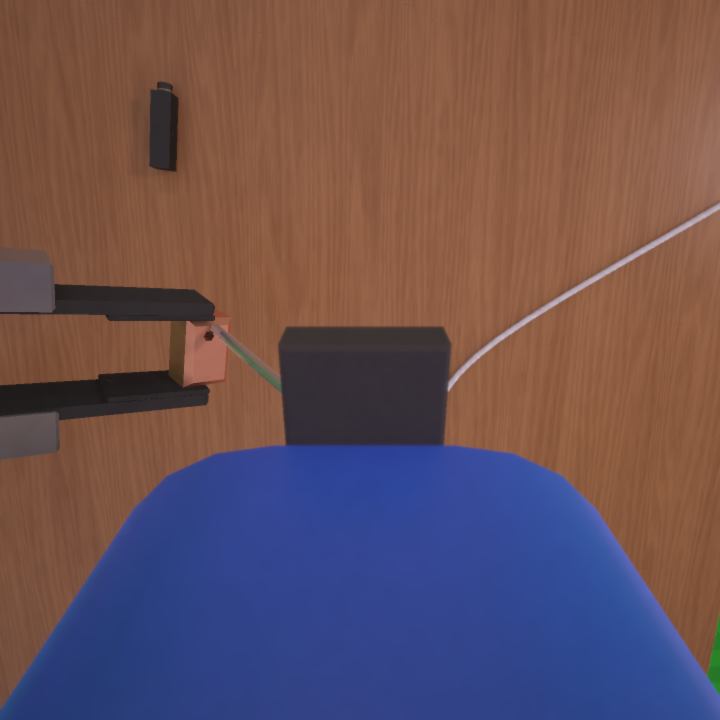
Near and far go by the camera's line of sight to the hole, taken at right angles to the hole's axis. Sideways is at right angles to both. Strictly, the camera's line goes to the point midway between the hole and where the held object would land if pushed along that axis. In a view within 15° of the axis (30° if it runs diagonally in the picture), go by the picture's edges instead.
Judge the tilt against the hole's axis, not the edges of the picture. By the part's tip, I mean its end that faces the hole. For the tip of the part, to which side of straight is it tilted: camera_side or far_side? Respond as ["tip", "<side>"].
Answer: ["tip", "far_side"]
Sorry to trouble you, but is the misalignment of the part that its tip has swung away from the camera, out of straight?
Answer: Yes
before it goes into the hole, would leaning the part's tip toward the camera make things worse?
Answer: no
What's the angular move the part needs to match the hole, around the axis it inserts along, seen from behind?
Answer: 11 degrees clockwise
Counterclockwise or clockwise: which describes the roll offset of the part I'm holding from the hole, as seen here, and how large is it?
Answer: Counterclockwise, 11°.
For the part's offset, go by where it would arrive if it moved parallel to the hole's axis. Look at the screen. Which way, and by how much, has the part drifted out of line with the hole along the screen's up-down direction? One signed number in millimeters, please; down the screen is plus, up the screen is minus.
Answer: -4 mm
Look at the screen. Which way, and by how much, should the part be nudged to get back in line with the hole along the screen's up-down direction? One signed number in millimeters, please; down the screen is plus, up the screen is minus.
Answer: +4 mm
